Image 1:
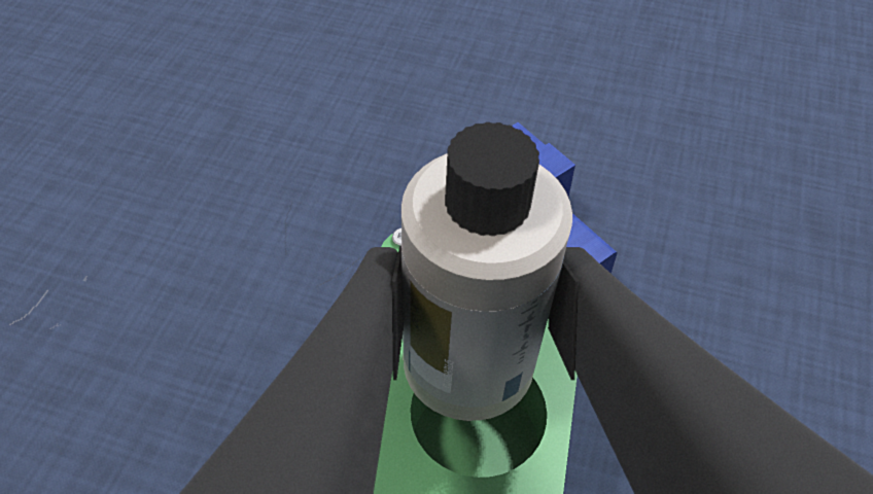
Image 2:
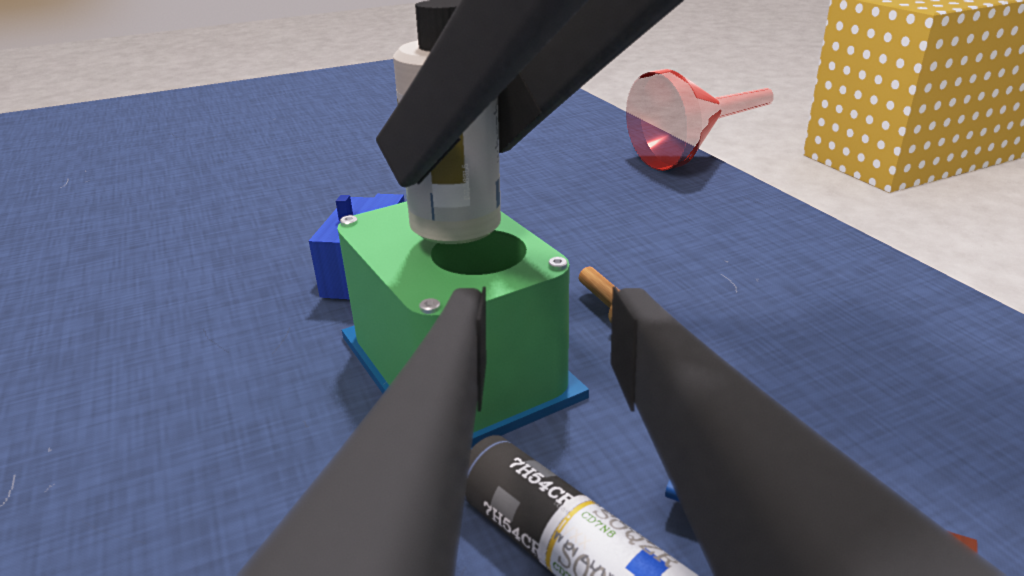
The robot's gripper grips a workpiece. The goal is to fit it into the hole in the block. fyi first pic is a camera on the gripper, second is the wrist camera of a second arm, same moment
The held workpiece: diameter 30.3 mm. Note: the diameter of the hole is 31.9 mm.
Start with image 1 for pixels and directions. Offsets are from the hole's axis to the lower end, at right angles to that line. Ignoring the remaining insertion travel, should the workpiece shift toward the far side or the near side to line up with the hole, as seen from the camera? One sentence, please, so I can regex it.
It should shift toward the near side.
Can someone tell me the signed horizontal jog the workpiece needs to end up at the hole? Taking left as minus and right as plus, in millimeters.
+3 mm
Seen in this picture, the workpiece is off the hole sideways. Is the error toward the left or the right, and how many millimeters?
Toward the left, 3 mm
